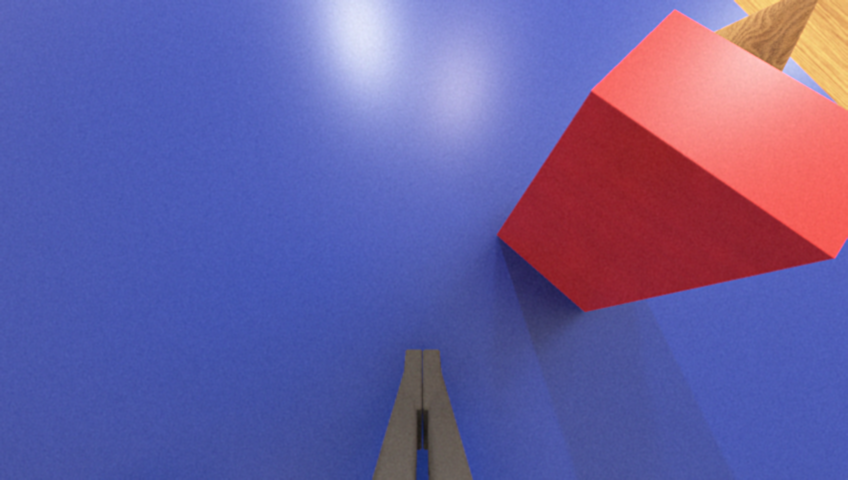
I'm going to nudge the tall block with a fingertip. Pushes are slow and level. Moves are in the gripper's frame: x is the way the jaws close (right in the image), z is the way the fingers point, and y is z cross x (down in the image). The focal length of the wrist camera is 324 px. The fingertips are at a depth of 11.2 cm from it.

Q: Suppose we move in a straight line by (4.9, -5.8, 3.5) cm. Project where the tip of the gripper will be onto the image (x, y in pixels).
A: (543, 190)

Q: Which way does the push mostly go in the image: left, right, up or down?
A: up

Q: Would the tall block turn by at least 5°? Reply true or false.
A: true

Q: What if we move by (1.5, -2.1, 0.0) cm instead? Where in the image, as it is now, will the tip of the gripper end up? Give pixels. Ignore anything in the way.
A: (467, 311)

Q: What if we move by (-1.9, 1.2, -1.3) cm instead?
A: (363, 423)

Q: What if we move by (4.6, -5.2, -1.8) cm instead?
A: (603, 229)
